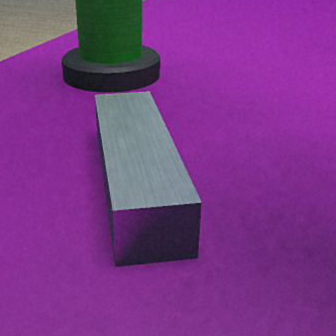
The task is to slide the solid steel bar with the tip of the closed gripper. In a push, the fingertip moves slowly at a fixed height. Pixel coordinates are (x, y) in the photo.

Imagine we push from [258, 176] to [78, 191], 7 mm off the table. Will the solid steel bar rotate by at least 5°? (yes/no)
yes
